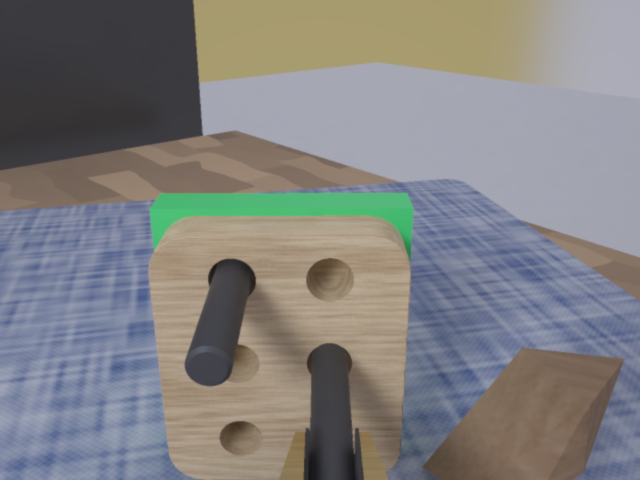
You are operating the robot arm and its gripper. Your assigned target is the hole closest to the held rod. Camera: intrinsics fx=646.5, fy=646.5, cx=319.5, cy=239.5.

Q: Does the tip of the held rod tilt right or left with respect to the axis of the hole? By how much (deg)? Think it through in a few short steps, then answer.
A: Tip at [329, 356]
30 mm back along its center line: [331, 426]
If it were straight, that would be at [331, 427]
The difference has a component of 0.7 px left
At about 4.31 px/mm, that's 0.7 / 4.31 = 0.2 mm
Its back end leans asin(0.2 / 30) = 0° that way
So: 0 degrees

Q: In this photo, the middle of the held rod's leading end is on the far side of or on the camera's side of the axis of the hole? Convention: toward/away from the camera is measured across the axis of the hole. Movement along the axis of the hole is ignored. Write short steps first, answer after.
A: Tip at [329, 356], hole at [329, 363]
Gap along the axis ≈ 0.2 mm
Pushed straight in, it lands at [329, 356]
Its miss has a component of 7.4 px towards the camera
Scale that way ≈ 3.09 px/mm
Offset = 7.4 / 3.09 = 2.4 mm
So: camera's side
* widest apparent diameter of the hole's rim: 45 px
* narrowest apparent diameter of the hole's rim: 39 px
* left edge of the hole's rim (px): [306, 364]
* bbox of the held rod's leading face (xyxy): [315, 344, 343, 368]
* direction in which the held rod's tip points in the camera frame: [0.00, -0.38, 0.93]
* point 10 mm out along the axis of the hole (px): [330, 384]
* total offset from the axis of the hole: 2.4 mm
